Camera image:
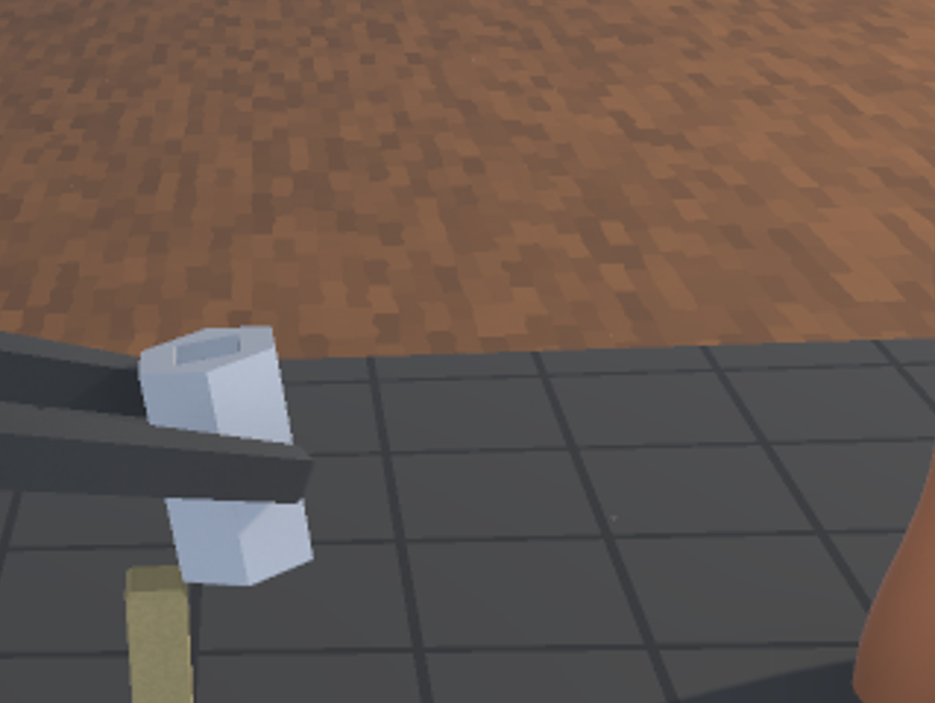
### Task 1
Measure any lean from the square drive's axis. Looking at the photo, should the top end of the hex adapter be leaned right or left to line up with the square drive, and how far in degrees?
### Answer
Right, 9°

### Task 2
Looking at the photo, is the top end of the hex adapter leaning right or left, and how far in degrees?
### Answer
Left, 9°

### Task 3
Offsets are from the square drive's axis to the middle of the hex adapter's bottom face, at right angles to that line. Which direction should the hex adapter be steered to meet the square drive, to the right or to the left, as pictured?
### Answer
It should be steered to the left.

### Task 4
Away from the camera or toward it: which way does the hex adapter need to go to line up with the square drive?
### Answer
toward

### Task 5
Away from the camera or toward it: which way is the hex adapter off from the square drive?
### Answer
away

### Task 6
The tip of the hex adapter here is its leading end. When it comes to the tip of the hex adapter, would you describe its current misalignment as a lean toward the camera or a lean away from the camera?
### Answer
Toward

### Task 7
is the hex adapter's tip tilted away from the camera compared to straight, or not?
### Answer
no
